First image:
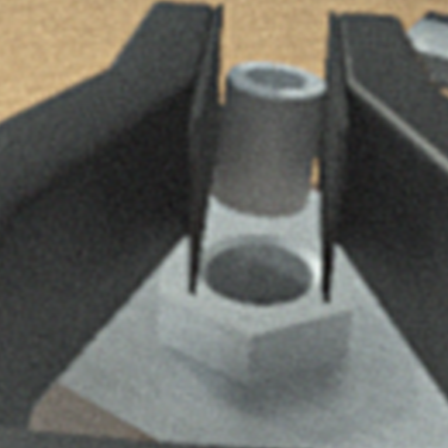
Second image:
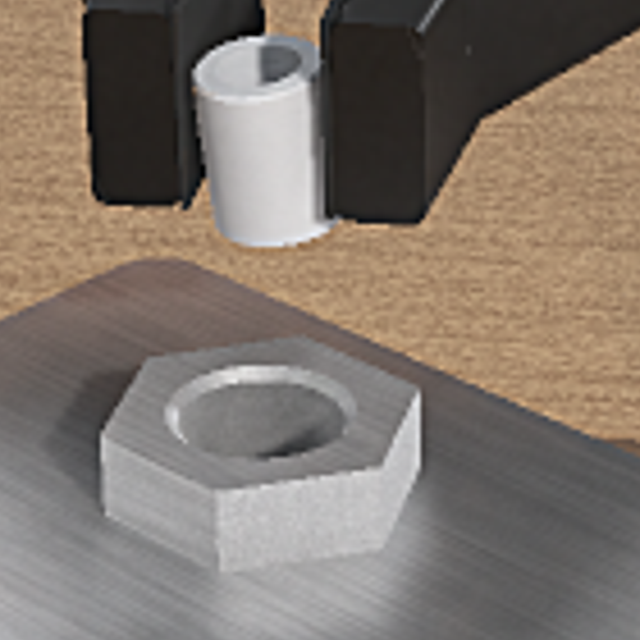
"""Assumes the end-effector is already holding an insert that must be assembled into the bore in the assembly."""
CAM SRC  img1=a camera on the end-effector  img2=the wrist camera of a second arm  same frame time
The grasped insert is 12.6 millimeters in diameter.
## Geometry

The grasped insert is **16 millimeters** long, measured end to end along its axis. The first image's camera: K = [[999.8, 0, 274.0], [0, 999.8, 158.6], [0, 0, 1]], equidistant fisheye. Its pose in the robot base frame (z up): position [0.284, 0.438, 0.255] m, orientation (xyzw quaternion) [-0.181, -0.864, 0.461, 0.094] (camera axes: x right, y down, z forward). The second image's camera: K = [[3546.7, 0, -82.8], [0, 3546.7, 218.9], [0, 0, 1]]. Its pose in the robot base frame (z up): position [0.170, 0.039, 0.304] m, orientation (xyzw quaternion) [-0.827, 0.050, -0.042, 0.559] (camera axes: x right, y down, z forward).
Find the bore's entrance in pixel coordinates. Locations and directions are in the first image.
(259, 268)
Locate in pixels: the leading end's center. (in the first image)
(259, 195)
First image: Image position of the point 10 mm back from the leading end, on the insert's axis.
(270, 122)
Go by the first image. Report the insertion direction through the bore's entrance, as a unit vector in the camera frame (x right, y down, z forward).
[-0.06, 0.88, 0.48]
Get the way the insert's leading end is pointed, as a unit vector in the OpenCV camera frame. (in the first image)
[-0.14, 0.91, 0.39]
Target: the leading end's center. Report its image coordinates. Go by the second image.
(280, 211)
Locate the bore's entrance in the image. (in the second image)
(260, 410)
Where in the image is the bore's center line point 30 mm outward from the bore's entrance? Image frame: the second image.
(251, 122)
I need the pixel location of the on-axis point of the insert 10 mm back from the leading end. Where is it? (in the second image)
(266, 120)
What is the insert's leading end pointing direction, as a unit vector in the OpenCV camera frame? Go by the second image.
[0.18, 0.85, 0.49]
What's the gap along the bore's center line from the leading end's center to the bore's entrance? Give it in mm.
17 mm
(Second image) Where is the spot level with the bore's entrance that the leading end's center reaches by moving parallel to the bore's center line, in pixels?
(285, 370)
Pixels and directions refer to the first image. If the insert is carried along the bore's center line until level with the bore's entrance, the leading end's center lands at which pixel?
(253, 302)
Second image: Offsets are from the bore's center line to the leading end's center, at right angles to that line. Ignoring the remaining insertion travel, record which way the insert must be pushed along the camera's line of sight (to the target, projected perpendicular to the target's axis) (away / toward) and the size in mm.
Toward, 8 mm
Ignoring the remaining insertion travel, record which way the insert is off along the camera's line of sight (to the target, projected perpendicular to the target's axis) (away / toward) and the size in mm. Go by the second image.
Away, 8 mm
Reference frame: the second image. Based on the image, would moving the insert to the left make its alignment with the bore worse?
No
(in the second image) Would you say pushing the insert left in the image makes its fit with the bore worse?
No
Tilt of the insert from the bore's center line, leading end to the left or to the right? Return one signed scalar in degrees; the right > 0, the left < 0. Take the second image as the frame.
6
